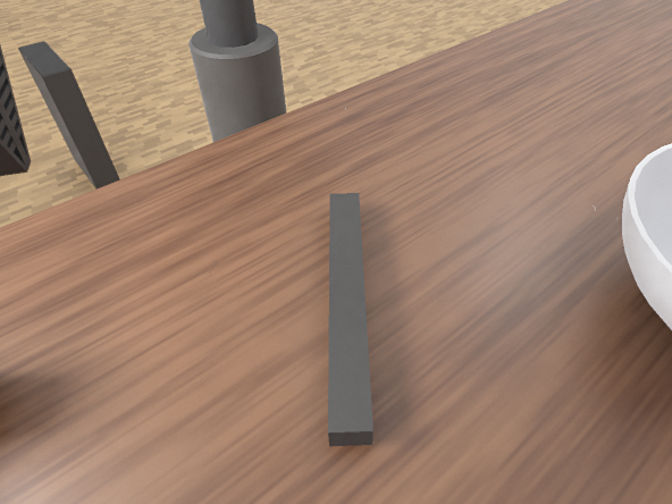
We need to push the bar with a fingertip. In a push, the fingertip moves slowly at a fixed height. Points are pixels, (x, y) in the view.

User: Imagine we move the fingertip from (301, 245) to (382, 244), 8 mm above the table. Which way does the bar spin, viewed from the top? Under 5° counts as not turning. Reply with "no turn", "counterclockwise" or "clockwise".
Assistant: clockwise
